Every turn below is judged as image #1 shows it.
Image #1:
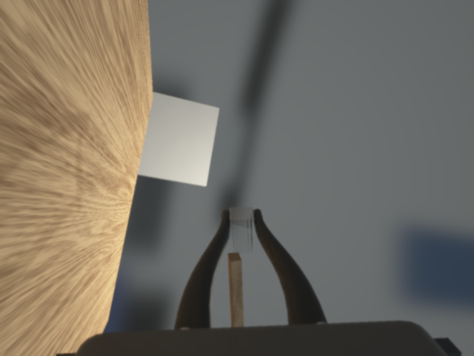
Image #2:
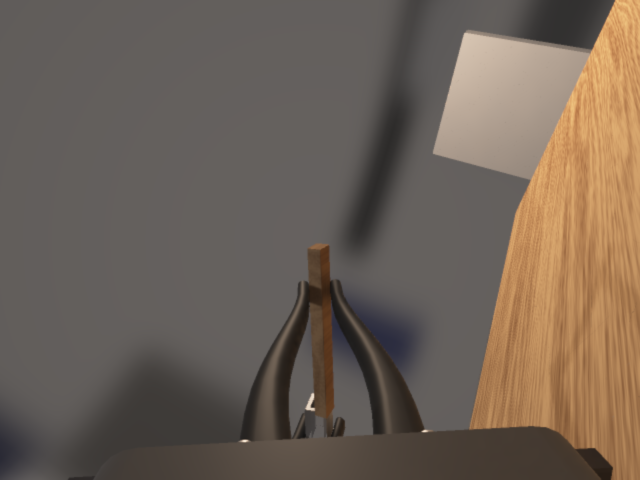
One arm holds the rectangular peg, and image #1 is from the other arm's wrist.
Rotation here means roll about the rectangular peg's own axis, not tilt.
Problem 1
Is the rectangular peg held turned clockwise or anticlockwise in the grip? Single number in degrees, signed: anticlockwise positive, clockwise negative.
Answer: +28
